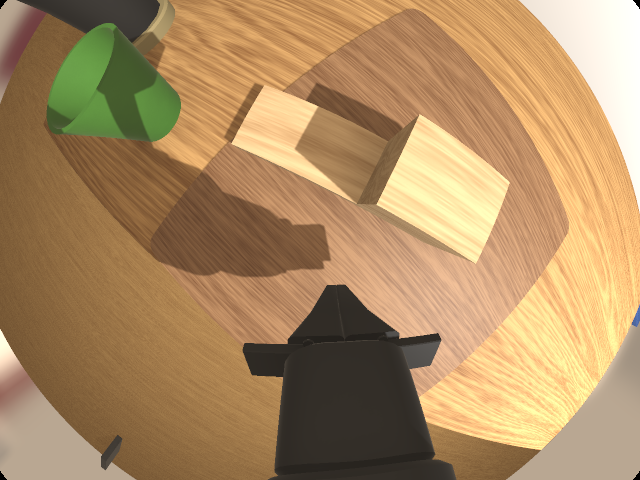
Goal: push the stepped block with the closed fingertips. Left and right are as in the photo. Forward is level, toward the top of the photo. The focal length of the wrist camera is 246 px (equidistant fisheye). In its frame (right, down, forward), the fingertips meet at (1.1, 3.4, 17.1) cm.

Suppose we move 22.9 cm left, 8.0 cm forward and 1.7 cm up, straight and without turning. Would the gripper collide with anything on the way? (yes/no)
no

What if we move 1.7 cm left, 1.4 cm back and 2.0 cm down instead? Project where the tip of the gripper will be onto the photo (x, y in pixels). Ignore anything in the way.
(313, 296)

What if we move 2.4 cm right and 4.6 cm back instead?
(365, 341)

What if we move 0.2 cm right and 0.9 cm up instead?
(339, 292)

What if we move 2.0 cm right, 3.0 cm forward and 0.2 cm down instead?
(365, 245)
